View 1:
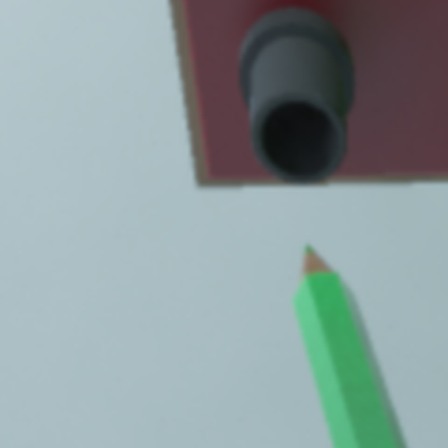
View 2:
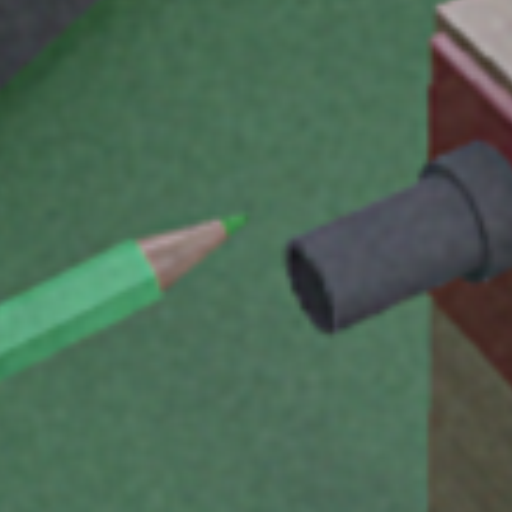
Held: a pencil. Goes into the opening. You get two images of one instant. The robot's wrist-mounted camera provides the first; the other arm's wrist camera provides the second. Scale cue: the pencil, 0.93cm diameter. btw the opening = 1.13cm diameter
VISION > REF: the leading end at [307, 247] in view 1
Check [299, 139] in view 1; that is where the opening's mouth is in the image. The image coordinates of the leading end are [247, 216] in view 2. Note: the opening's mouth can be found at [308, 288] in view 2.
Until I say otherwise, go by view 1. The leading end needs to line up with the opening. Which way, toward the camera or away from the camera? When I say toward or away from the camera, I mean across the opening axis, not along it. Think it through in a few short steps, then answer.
View 1: leading end at [307, 247], opening at [299, 139]
View 2: leading end at [247, 216], opening at [308, 288]
Let g be the gap along the axis, d the offset away from view 1's camera, and s the offset to the right in view 1
s ≈ 0.8 mm
In view 1 it looks 15.6 mm out along the axis: 0.35 g + 0.94 d = 15.6
In view 2 it looks 3.7 mm out along the axis: 0.94 g + 0.2 d + 0.26 s = 3.7
Solving: g = 0.2 mm, d = 16.5 mm
=> Toward

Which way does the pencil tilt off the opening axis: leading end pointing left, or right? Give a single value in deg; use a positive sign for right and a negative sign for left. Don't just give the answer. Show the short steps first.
Leading end at [307, 247]
50 mm back along its center line: [363, 423]
If it were straight, that would be at [313, 416]
The difference has a component of 49.6 px right
At about 7.8 px/mm, that's 49.6 / 7.8 = 6.4 mm
Its back end leans asin(6.4 / 50) = 7° that way, so its leading end points left
=> -7

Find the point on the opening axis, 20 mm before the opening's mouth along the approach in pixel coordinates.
[300, 195]

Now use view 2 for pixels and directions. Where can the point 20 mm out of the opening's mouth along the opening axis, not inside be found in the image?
[177, 347]

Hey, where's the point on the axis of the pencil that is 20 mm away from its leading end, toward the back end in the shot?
[121, 281]

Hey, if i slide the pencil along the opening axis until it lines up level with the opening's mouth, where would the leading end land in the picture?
[248, 216]

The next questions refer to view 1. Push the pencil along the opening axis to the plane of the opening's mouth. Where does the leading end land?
[307, 247]

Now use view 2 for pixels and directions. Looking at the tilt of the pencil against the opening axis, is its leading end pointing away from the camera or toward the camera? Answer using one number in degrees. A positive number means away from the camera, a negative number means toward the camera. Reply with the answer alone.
-7

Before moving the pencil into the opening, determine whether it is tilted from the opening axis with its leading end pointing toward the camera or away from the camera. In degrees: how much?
7° toward

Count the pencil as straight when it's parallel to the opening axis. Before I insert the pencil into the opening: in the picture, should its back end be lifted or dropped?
Lifted

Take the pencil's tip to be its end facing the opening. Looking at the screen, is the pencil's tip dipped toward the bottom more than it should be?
No
